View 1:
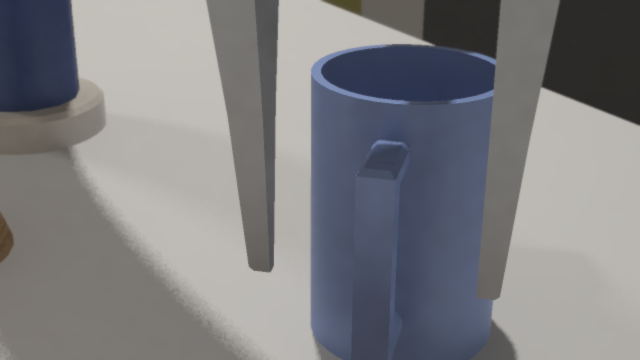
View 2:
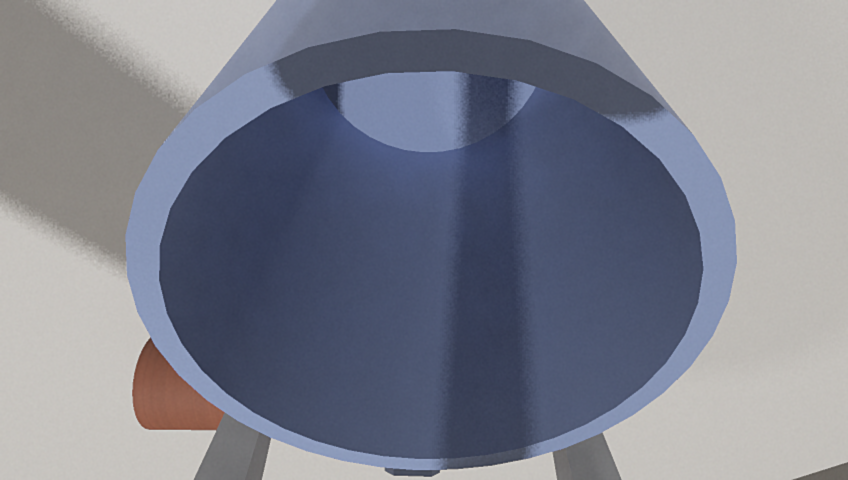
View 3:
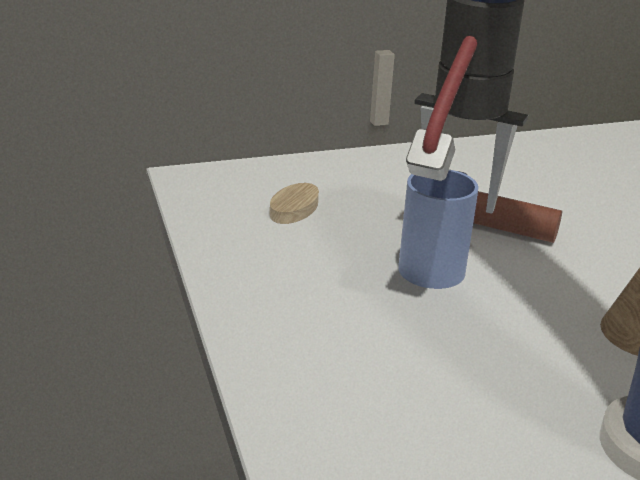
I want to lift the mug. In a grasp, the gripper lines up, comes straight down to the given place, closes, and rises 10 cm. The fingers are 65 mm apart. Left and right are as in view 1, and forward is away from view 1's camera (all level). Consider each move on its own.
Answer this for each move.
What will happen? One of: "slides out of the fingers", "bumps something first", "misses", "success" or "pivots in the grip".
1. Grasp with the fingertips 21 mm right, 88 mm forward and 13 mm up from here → slides out of the fingers
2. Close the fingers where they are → success
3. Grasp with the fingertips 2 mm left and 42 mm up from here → misses
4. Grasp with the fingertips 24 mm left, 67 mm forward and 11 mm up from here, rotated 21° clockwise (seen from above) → success
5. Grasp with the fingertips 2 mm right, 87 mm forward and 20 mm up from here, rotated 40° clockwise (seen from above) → success
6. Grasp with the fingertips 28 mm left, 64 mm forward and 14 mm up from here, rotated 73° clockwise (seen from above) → misses
